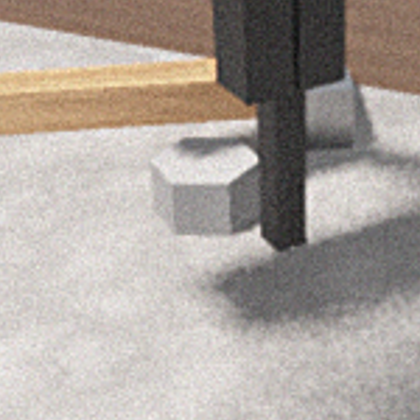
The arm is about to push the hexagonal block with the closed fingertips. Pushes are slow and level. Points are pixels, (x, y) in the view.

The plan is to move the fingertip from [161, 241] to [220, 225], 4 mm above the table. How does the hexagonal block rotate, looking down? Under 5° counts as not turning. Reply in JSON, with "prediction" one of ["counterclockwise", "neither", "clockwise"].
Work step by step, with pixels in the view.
In the view, it goes mostly right.
The center of mass is at [206, 185]. Projected to the push's height, it's at [207, 201].
The push's line passes below the center of mass.
Pushing right, below the center of mass, turns it counterclockwise.
Answer: {"prediction": "counterclockwise"}
